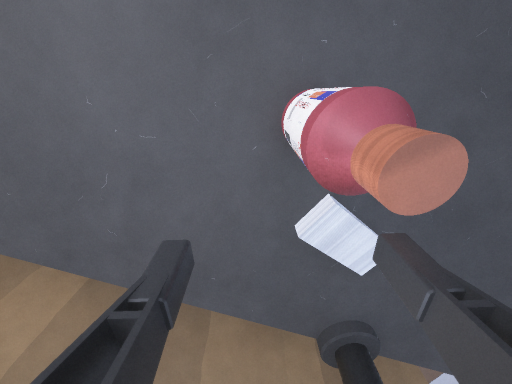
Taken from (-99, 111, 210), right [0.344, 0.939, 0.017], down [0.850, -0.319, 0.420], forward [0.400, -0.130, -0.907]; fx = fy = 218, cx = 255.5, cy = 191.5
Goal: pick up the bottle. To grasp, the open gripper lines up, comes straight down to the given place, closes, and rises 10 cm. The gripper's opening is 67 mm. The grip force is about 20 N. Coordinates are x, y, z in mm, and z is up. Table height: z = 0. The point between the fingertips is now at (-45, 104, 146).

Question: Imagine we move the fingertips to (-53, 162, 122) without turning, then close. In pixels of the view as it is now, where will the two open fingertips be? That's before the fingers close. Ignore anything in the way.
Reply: (323, 160) and (482, 155)

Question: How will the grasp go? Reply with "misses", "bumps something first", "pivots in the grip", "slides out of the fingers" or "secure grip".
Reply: secure grip

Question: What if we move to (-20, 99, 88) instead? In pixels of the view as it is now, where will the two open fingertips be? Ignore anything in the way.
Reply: (226, 221) and (327, 218)

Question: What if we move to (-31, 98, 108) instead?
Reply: (211, 227) and (332, 223)

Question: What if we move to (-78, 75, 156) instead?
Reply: (39, 219) and (276, 212)

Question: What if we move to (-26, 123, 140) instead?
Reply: (258, 263) and (418, 258)

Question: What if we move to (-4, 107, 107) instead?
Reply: (245, 257) and (355, 253)

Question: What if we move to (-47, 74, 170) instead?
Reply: (76, 332) and (310, 324)
